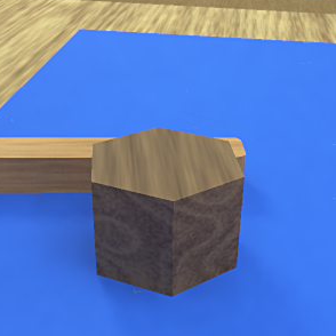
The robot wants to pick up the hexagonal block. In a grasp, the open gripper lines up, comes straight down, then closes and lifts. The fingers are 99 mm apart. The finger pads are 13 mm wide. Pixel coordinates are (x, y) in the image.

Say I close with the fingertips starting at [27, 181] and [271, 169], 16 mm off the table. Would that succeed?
No.
